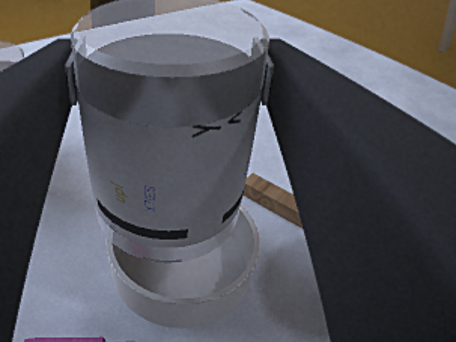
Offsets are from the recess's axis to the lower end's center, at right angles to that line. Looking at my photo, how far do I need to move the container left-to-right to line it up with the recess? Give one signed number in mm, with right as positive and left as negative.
+7.0 mm
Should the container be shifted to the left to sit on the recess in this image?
No
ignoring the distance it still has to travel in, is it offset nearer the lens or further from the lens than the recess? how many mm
nearer the lens, 3.0 mm
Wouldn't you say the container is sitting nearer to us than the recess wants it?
Yes
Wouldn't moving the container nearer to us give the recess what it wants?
No
